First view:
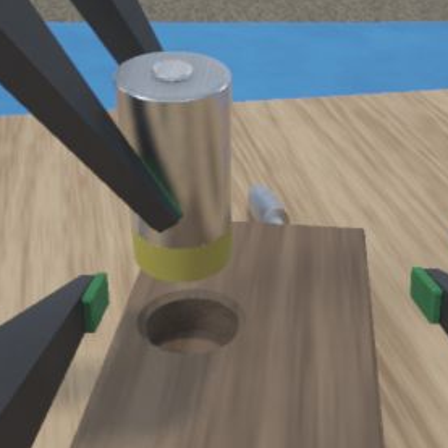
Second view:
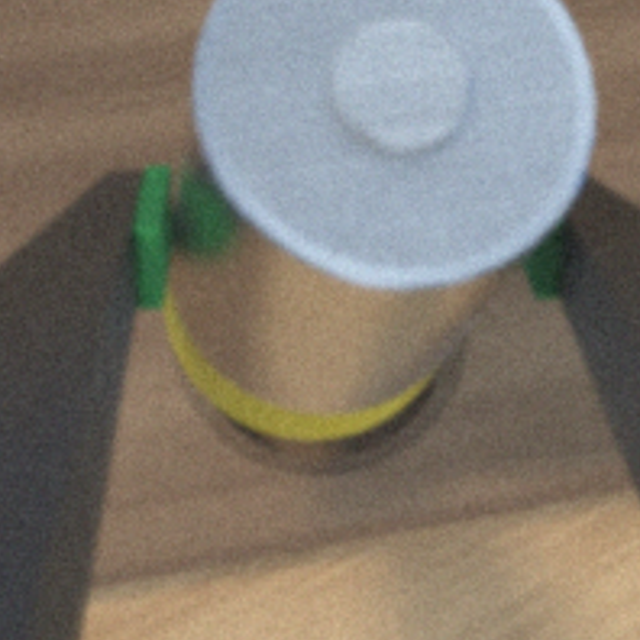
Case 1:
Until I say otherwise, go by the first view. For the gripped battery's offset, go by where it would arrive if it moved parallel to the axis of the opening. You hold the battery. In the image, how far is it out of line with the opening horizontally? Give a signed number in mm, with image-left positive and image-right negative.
+1.4 mm

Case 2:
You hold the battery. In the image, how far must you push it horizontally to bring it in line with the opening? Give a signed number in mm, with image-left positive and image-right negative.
-1.4 mm

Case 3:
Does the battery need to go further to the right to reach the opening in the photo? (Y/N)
Y

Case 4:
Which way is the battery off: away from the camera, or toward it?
away

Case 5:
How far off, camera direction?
2.1 mm too far from the camera.

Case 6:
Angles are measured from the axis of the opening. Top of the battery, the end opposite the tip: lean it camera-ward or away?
Away

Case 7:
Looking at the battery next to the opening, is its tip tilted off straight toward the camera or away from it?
Its tip is tilted off away from the camera.

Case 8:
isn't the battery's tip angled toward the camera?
no
